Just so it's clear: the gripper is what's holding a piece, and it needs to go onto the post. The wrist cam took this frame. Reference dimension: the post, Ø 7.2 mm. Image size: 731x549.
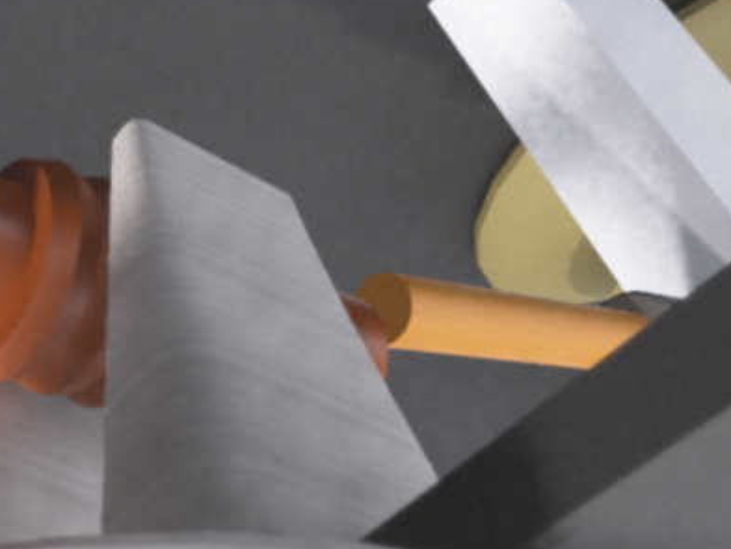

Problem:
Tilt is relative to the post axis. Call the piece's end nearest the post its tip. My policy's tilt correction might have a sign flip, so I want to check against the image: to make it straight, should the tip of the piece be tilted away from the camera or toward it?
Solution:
The tip should be tilted away from the camera.

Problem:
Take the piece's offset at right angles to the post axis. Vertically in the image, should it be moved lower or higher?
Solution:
Higher

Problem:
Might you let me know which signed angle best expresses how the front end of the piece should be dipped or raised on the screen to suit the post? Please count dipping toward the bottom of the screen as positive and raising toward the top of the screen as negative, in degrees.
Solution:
-10°

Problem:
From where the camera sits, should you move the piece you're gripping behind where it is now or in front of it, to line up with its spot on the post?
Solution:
Behind
